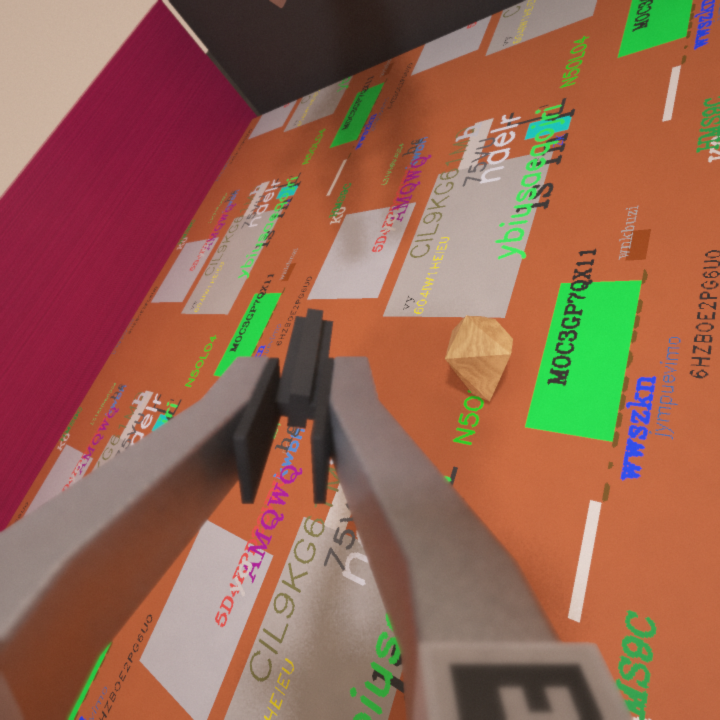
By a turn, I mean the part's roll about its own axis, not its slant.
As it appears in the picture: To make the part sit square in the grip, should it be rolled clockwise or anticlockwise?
anticlockwise
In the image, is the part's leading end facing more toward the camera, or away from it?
away
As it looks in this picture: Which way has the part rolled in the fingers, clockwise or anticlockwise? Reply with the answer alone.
clockwise
